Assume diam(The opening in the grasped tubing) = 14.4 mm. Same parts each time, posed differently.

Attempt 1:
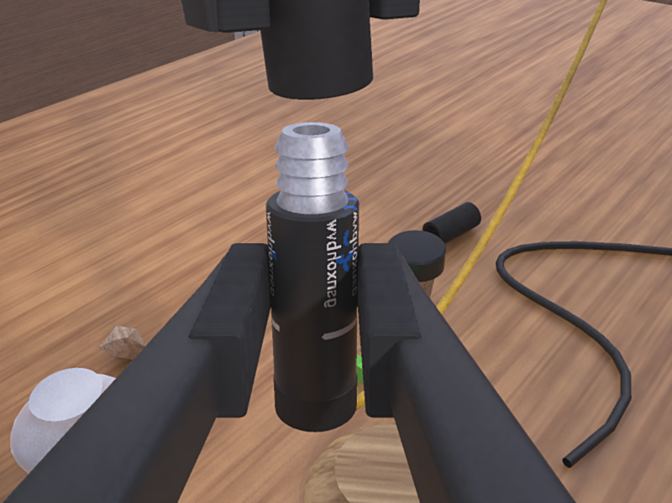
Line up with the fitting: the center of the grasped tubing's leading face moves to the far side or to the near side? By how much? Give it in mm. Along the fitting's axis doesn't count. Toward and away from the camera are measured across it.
3 mm to the far side

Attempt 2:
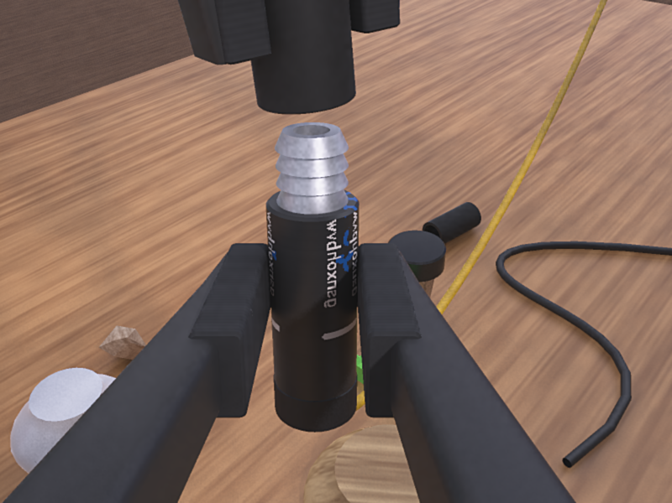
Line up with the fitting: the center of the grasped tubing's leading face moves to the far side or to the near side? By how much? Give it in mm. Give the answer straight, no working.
3 mm to the near side

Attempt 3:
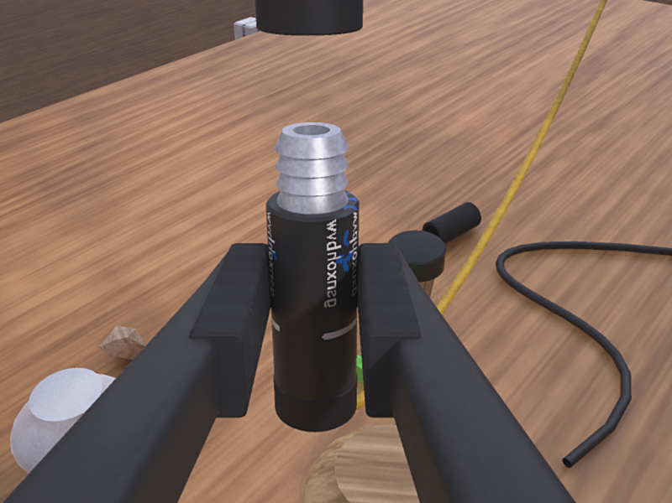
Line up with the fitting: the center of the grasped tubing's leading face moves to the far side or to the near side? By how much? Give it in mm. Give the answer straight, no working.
0 mm

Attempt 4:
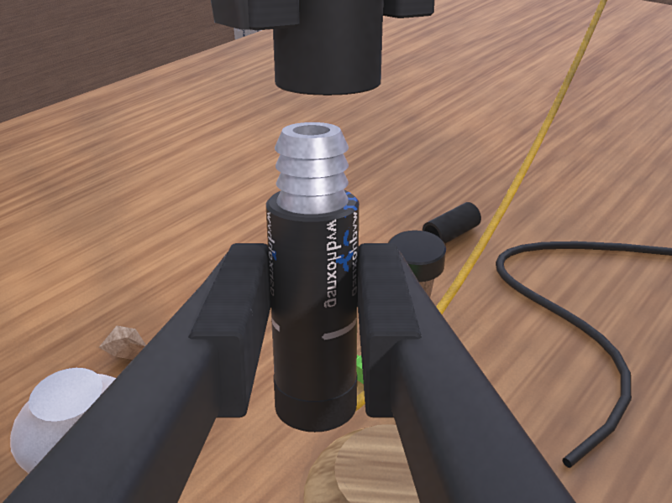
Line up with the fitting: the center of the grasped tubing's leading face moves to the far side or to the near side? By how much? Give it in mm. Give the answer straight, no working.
4 mm to the far side

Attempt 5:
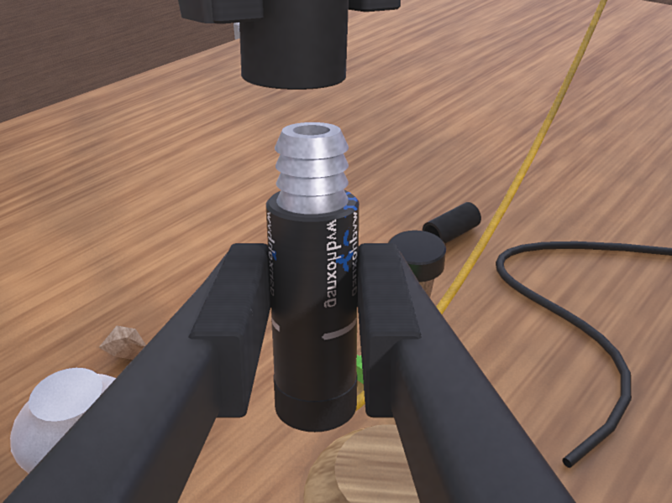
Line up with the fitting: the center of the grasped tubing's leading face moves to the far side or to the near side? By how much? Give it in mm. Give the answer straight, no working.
1 mm to the far side

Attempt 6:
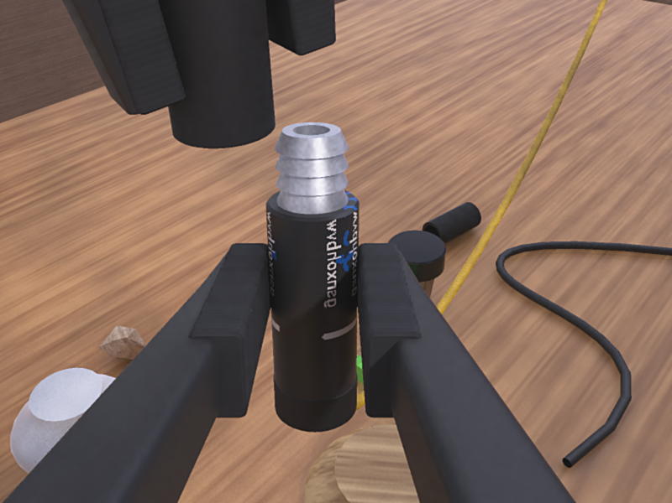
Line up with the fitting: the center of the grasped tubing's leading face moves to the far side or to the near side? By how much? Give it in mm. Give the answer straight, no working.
2 mm to the far side

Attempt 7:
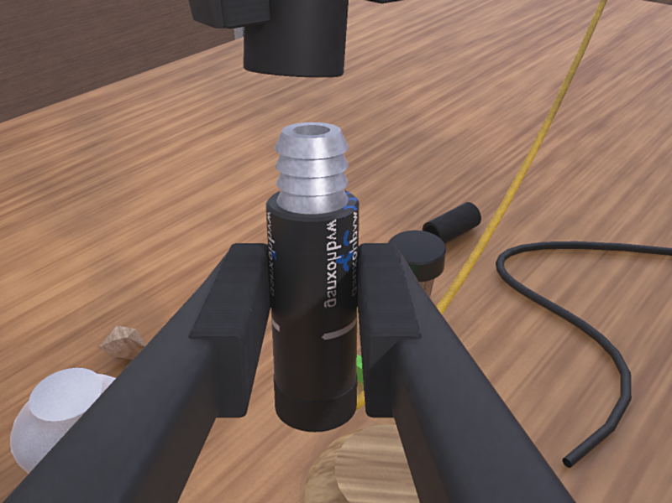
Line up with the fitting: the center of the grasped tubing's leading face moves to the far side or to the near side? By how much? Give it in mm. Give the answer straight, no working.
4 mm to the near side
